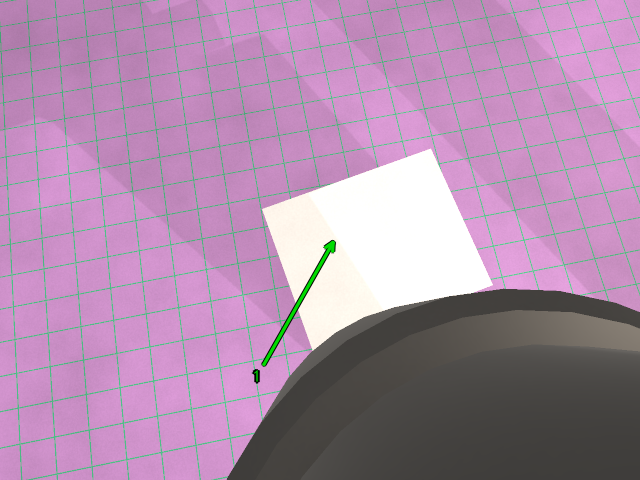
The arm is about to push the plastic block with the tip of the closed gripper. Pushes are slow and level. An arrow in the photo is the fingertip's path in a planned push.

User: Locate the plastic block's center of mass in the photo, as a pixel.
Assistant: (367, 257)
